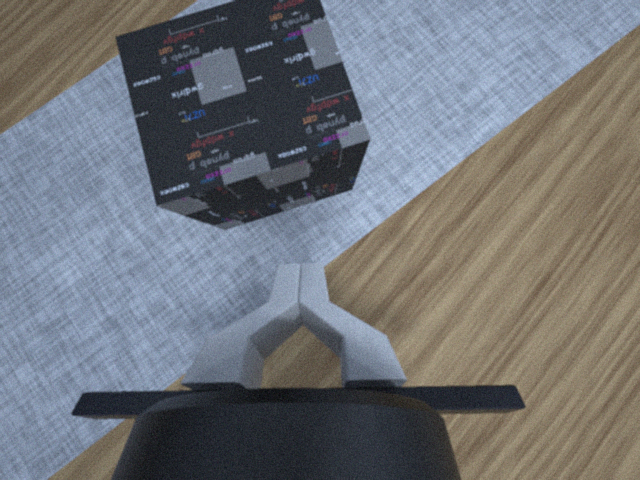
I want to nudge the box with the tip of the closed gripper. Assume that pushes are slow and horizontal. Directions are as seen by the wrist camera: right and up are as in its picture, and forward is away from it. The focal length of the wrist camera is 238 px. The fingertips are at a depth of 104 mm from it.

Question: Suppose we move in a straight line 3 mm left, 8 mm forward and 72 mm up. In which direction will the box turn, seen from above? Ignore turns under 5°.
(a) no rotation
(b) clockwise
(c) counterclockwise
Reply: c

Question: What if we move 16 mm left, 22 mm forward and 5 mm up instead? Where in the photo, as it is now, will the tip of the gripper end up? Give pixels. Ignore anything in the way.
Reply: [274, 261]

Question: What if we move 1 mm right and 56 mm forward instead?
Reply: [309, 265]

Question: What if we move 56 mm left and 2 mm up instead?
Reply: [175, 274]
